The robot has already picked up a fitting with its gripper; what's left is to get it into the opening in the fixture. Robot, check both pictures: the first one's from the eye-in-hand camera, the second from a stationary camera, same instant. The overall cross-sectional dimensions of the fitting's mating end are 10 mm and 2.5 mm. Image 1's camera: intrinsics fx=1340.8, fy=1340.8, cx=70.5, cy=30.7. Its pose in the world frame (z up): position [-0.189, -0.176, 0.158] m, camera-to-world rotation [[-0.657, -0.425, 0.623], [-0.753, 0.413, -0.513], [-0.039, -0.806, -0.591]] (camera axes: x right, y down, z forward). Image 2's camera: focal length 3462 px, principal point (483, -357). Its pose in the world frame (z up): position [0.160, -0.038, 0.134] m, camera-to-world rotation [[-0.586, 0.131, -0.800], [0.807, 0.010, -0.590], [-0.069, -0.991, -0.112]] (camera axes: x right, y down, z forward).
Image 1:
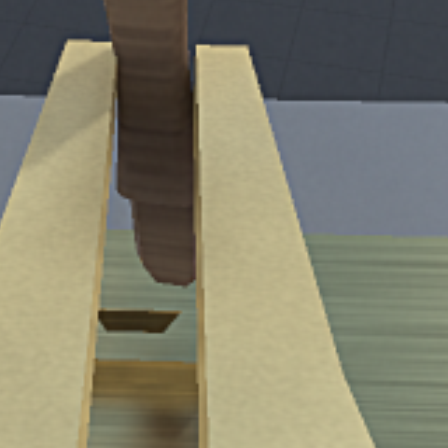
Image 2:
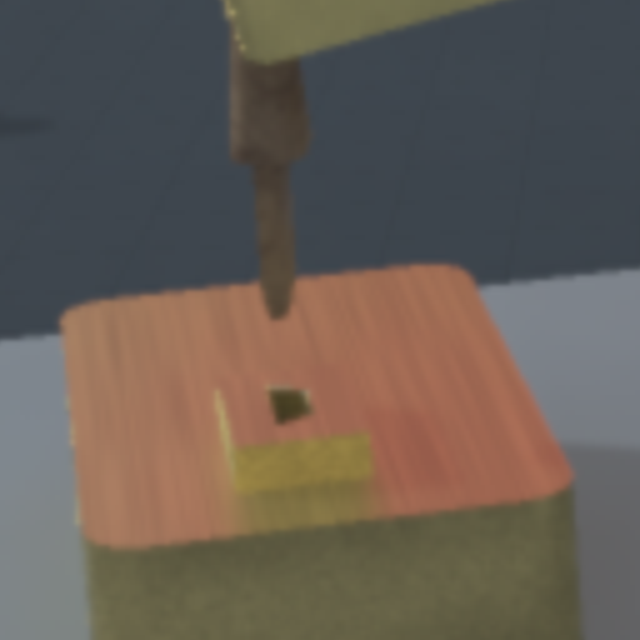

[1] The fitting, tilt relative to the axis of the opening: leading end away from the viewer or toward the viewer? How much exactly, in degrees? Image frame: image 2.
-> 4.1° away

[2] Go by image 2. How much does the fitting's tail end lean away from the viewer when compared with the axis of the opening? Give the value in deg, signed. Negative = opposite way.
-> -4.1

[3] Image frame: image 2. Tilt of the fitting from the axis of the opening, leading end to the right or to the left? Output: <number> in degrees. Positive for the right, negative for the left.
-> -0.5

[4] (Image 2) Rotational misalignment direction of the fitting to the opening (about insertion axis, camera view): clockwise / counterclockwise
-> clockwise

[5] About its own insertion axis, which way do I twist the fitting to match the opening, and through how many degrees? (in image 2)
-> Counterclockwise, through 12.5 degrees.

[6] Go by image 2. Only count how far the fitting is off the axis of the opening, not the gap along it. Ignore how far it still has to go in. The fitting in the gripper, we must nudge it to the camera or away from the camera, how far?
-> To the camera, 5.0 mm.

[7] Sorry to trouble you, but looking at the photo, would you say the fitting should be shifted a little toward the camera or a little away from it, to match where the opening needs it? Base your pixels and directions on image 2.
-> toward
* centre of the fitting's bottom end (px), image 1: (172, 280)
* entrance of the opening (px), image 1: (135, 320)
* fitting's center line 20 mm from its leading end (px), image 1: (161, 167)
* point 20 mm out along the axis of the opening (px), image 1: (133, 213)
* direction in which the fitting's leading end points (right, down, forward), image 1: [0.11, 0.80, 0.59]
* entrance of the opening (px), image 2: (290, 403)
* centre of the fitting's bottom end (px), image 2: (282, 310)
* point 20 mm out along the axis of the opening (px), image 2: (275, 211)
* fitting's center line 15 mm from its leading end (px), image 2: (272, 170)
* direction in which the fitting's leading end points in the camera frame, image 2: [0.06, 0.98, 0.18]
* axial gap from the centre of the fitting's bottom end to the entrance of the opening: 8.2 mm
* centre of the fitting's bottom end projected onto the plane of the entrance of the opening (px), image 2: (288, 388)
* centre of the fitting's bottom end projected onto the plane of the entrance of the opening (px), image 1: (172, 323)
